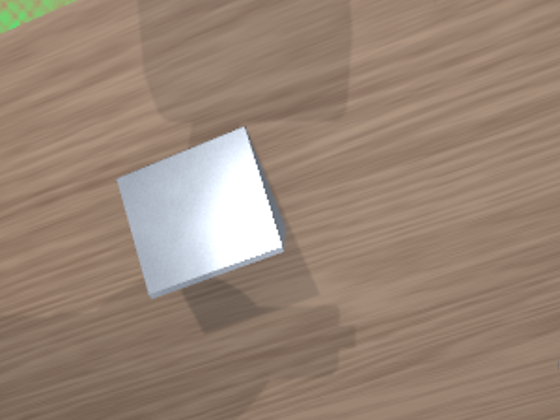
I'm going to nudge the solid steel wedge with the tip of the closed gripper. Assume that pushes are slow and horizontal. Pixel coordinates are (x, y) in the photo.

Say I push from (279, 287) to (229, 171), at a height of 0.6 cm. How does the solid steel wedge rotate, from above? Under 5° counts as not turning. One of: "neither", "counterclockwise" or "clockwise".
counterclockwise

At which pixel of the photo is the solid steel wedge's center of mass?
(206, 223)
